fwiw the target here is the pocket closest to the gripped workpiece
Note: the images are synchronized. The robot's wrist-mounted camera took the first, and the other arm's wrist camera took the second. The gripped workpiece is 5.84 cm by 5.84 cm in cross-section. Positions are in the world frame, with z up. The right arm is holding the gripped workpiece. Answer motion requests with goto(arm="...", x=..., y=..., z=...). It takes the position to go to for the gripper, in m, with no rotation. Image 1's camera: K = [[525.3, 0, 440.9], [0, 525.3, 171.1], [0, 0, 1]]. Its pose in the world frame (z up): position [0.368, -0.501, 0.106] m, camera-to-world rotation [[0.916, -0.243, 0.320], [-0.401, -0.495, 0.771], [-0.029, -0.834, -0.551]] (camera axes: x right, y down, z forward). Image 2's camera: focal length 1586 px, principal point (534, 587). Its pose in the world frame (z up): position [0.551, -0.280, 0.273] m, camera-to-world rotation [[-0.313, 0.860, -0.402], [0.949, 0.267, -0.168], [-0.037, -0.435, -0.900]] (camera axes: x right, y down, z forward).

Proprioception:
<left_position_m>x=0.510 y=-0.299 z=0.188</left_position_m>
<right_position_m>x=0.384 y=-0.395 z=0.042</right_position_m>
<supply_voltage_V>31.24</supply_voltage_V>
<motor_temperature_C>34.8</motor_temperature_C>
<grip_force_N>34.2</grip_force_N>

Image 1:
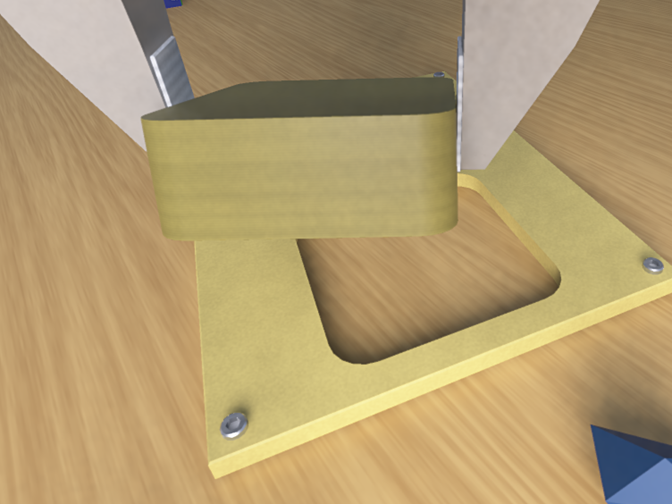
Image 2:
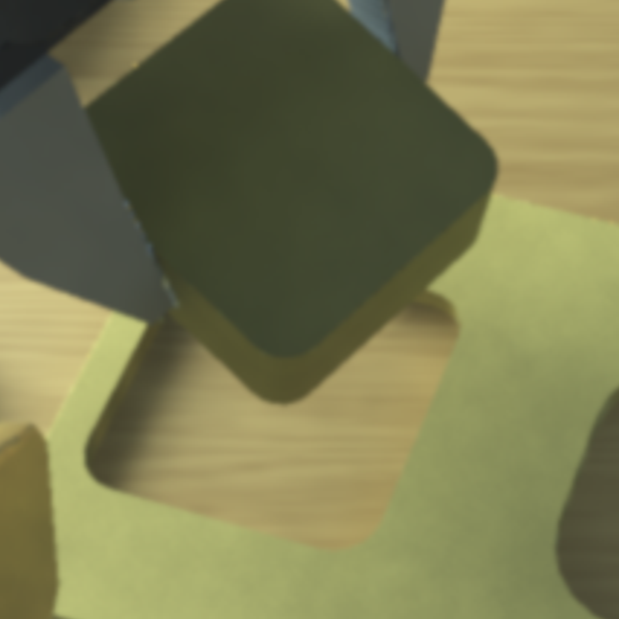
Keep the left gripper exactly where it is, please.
goto(arm="left", x=0.510, y=-0.299, z=0.188)
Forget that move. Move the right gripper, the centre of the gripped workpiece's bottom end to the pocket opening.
goto(arm="right", x=0.405, y=-0.393, z=0.014)
